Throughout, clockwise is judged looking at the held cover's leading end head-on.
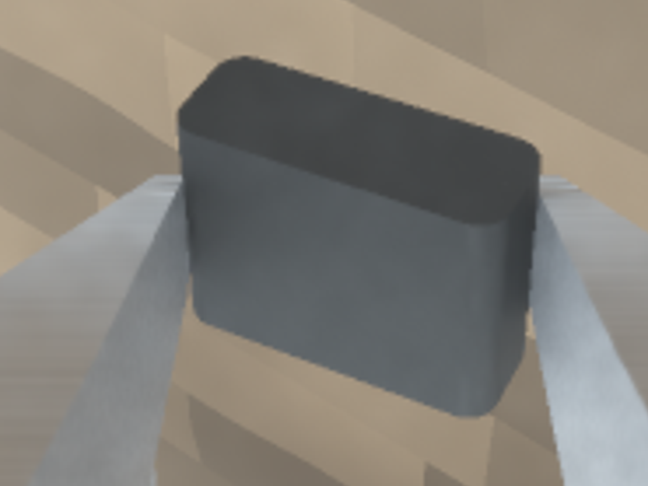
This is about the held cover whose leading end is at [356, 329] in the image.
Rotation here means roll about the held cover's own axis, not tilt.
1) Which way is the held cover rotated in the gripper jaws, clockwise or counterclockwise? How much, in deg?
counterclockwise, 26 degrees

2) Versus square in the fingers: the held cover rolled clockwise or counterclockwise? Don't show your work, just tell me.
counterclockwise
